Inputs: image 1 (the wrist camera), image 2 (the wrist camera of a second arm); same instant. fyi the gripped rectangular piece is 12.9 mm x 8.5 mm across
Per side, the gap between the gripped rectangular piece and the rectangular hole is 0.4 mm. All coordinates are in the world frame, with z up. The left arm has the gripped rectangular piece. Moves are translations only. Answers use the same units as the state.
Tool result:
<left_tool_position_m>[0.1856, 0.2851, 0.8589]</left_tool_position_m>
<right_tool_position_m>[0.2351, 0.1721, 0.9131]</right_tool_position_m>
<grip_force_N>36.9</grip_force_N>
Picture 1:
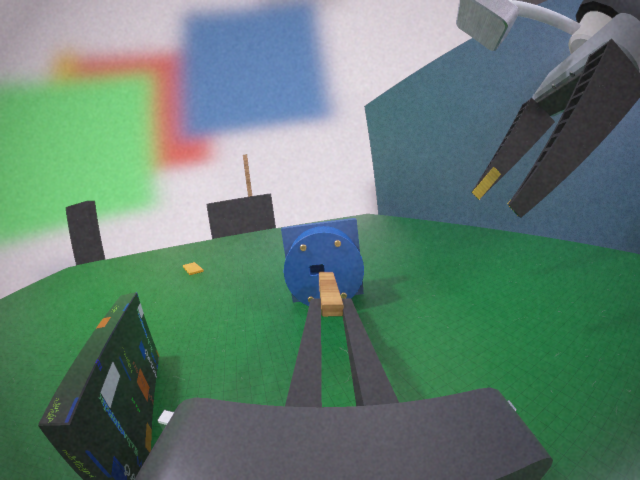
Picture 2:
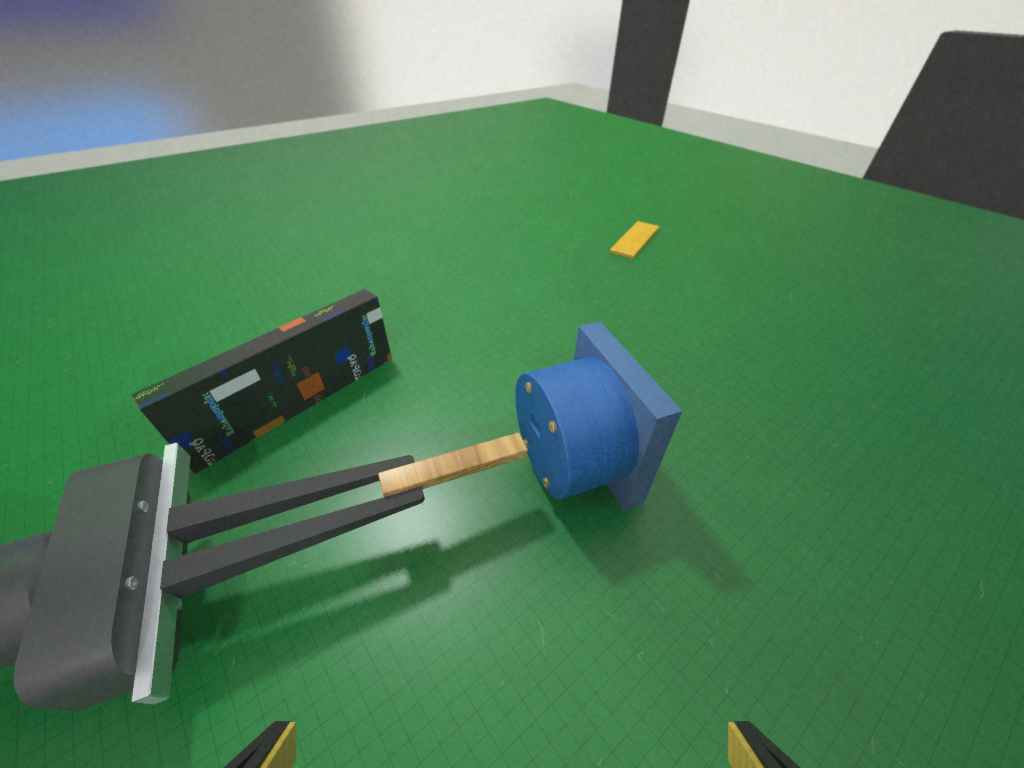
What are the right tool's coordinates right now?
[0.2351, 0.1721, 0.9131]
